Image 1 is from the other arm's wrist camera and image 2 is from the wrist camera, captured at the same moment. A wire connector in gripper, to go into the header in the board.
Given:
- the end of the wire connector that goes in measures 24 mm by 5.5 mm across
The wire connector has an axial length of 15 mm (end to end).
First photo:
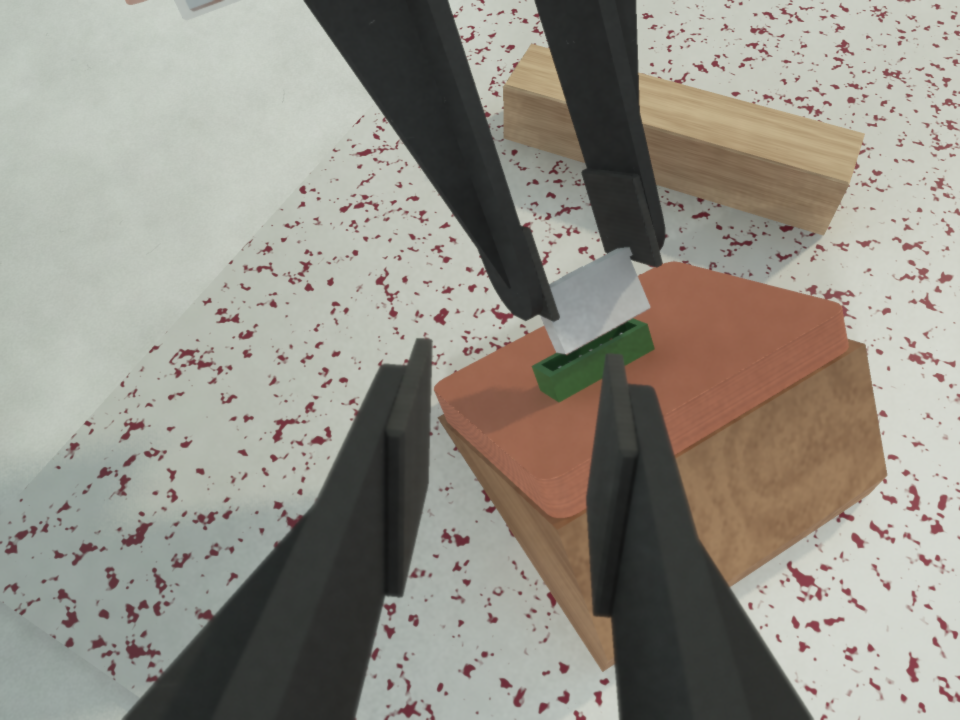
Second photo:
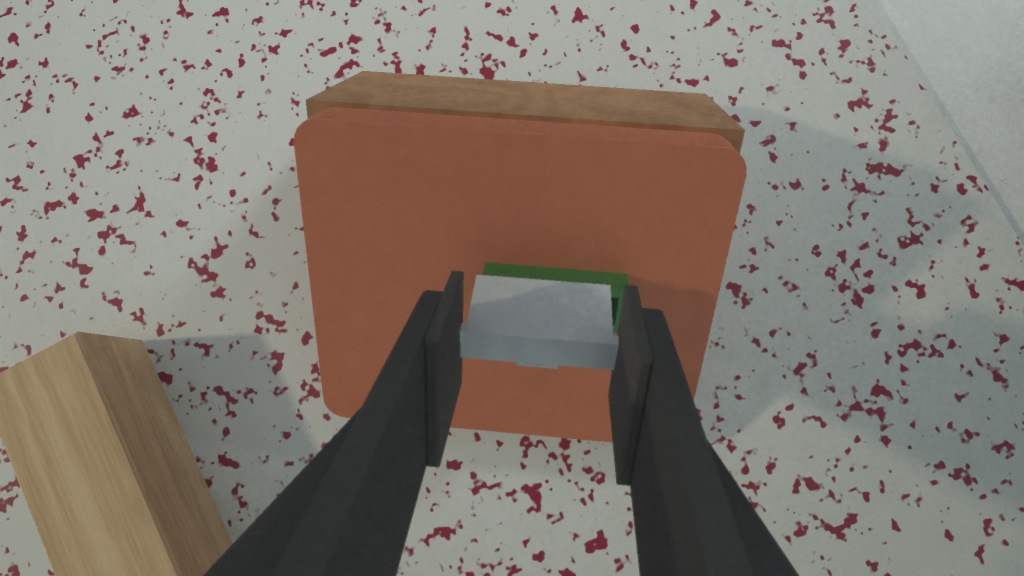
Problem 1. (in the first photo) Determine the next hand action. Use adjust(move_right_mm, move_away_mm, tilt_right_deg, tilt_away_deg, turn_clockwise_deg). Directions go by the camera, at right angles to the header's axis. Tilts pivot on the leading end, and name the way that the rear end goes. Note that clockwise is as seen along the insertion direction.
adjust(-4.3, 4.0, 6, -11, 0)
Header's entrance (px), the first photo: (589, 345)
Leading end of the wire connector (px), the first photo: (604, 330)
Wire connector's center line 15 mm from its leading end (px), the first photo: (578, 272)
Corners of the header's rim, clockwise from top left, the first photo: (540, 364), (623, 319), (637, 325), (552, 371)
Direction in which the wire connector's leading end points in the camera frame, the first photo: [0.42, 0.89, 0.20]
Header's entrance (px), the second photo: (552, 306)
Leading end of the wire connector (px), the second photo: (542, 290)
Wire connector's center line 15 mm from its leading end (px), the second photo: (537, 349)
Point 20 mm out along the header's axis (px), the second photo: (549, 365)
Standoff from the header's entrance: 4 mm
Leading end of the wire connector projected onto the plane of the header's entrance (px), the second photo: (543, 280)
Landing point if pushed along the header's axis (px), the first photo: (608, 346)

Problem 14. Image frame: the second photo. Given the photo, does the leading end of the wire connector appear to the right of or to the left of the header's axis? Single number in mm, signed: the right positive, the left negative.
-2

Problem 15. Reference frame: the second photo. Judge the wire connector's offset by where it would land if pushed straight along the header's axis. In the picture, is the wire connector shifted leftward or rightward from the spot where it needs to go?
It's shifted leftward.

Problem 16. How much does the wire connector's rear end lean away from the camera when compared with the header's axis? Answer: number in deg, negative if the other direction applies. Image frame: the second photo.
12

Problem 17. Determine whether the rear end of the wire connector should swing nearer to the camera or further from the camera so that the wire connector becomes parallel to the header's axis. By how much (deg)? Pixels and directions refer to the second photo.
Nearer, 12°
